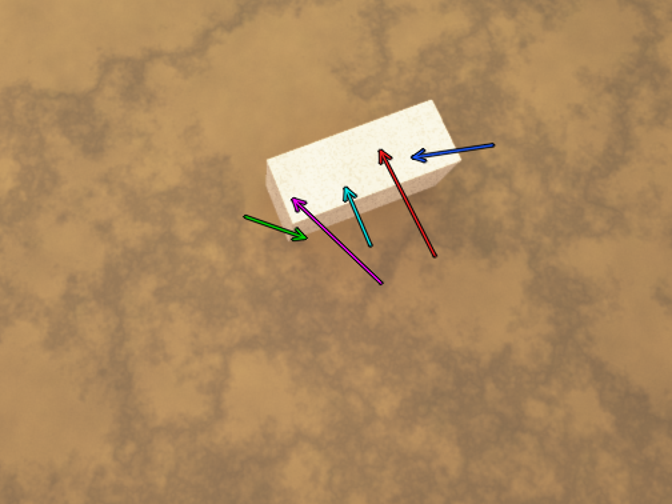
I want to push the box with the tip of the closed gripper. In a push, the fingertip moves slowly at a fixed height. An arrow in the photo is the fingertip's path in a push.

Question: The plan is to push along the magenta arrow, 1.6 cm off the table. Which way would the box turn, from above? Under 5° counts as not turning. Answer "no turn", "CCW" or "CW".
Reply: CW
